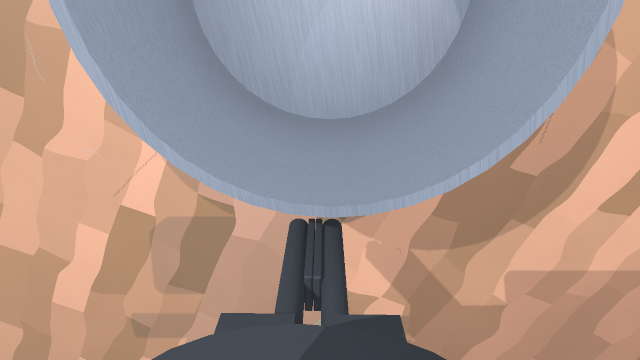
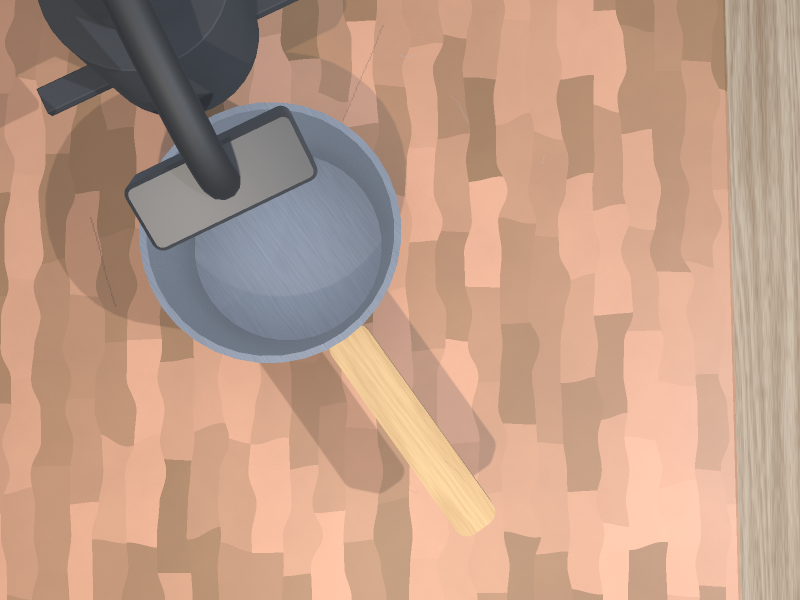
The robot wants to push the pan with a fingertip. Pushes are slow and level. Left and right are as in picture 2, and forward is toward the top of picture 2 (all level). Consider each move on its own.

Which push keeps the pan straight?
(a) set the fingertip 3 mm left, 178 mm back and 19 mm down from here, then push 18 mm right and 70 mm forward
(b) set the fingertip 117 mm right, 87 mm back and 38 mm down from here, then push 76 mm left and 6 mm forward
(b)

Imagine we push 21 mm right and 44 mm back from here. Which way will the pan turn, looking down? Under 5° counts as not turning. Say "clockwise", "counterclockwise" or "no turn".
no turn

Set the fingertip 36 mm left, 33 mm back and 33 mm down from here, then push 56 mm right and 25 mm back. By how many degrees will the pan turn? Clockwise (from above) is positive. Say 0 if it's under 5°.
22
